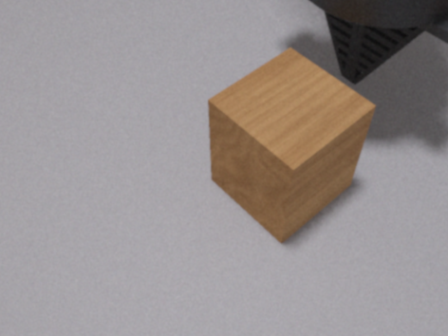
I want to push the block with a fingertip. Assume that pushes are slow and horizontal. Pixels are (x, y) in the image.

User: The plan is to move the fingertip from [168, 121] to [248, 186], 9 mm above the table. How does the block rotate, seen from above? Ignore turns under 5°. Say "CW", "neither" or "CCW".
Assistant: CCW
